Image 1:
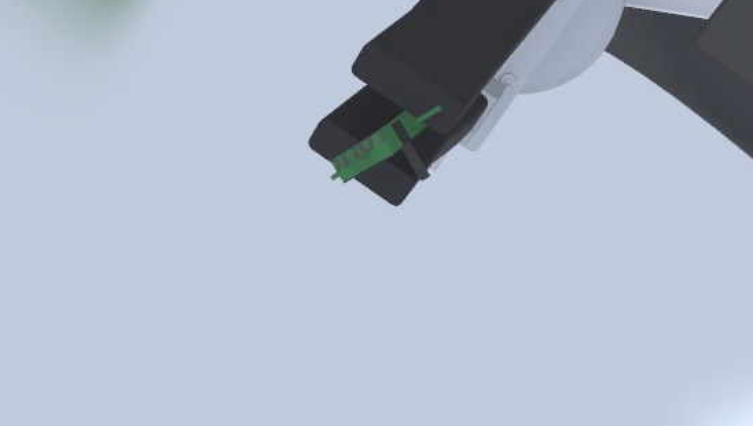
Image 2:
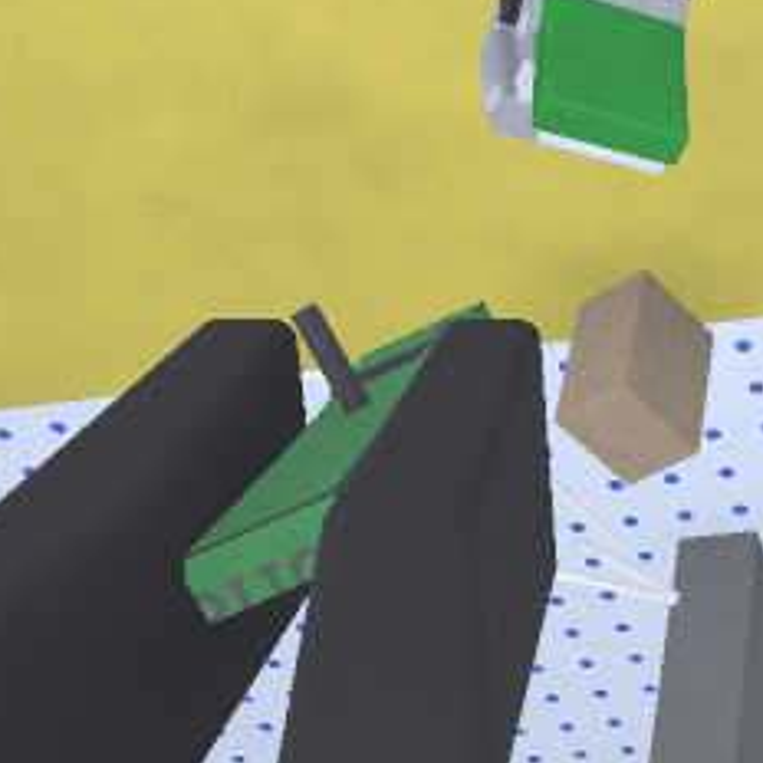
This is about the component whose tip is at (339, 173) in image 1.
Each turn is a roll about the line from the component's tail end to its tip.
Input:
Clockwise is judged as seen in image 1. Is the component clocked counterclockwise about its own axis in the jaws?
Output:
No
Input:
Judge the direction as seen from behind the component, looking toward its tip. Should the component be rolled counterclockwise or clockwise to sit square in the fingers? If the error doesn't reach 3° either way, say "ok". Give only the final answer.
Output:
Clockwise
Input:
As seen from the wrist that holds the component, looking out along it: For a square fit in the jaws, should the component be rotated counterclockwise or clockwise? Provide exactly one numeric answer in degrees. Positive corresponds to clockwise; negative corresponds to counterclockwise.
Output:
+24.8
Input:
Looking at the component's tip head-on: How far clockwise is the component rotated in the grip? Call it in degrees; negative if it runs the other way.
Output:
+24.8
